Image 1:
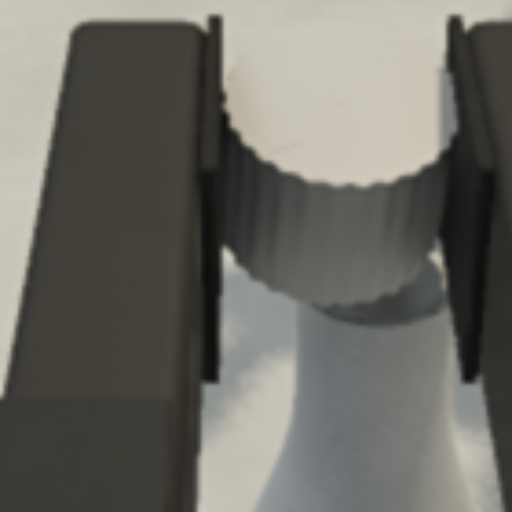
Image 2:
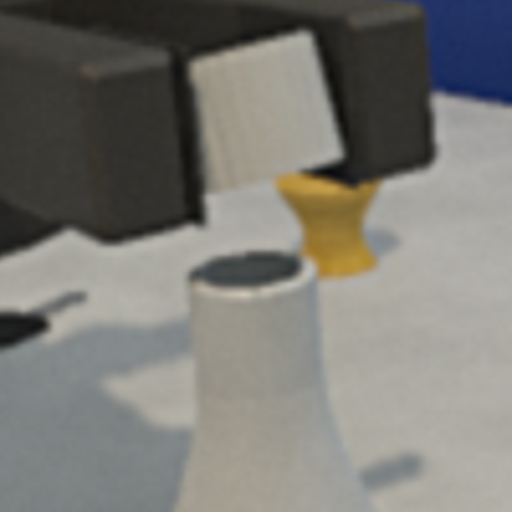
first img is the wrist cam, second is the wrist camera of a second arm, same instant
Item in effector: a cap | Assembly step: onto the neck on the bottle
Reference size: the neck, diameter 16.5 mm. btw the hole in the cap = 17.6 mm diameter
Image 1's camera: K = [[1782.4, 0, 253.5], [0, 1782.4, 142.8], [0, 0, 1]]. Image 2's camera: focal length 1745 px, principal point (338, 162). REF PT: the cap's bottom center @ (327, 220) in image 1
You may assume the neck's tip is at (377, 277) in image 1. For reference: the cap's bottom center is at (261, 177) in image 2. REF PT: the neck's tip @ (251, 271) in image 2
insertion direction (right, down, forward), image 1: [0.00, 0.87, 0.49]
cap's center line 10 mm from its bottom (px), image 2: (241, 102)
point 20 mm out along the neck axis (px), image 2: (237, 116)
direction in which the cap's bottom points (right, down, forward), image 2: [0.26, 0.96, 0.05]
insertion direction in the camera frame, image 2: [0.07, 0.96, 0.26]
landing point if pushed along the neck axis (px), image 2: (268, 252)
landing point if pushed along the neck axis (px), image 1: (325, 306)

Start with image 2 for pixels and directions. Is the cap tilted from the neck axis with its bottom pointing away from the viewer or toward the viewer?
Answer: toward

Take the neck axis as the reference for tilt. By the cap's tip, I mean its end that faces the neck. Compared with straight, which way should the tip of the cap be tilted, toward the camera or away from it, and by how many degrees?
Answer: Away from the camera, 13°

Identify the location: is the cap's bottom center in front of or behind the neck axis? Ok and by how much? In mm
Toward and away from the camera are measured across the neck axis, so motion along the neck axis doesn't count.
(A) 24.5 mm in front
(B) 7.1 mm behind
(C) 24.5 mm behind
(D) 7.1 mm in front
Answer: B

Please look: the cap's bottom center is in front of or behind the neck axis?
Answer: behind

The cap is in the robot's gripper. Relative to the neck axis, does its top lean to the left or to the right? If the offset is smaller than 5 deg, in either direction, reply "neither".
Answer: left
